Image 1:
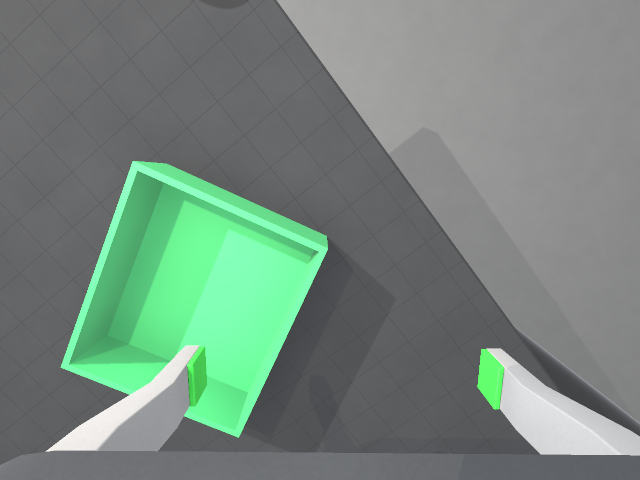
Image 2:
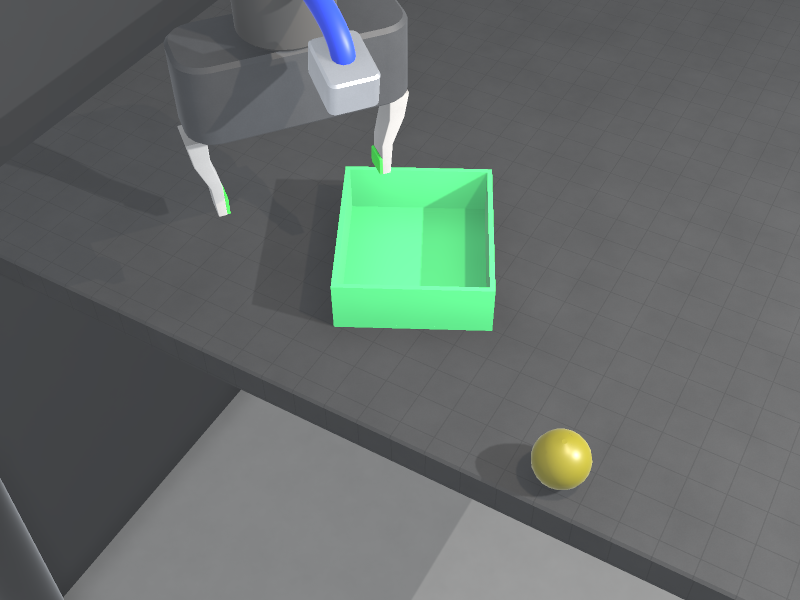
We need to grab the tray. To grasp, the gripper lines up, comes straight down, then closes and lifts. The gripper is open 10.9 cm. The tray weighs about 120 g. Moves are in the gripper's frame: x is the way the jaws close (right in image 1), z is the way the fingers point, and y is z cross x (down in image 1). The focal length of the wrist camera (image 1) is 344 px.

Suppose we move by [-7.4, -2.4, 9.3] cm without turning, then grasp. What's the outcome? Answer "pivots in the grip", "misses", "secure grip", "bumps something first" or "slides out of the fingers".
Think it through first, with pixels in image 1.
Open fingertips: [137, 253] and [304, 254]
Their height above the table: 2.2 cm
Way in: a finger hits the tray at [307, 275].
Answer: bumps something first
